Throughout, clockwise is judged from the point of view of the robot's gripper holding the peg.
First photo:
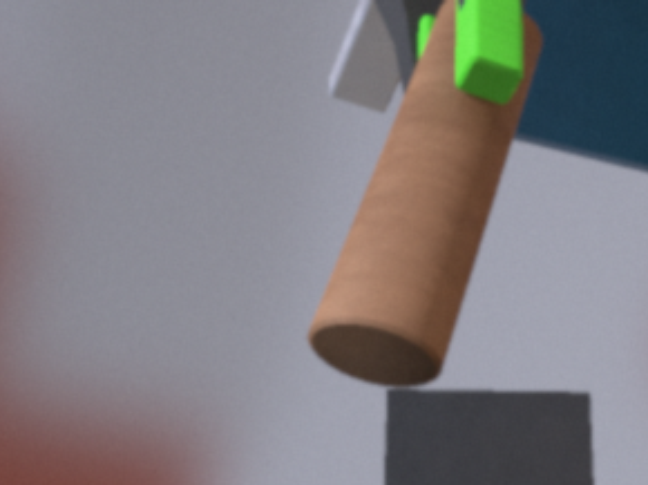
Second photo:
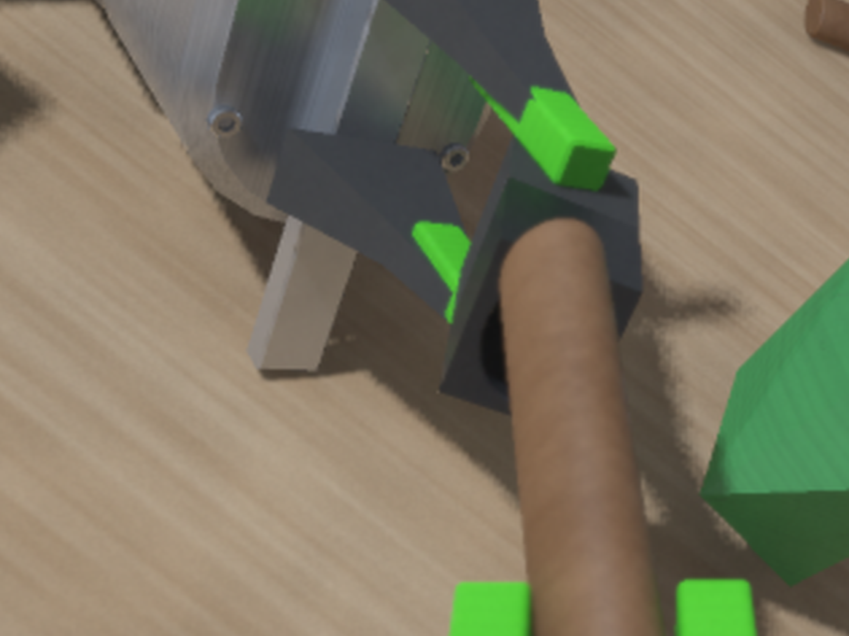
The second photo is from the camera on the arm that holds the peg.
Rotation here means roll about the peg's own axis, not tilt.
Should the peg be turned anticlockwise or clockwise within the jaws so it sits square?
anticlockwise

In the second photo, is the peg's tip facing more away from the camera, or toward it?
away

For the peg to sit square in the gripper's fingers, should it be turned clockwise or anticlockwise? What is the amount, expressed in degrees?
anticlockwise, 18.8 degrees
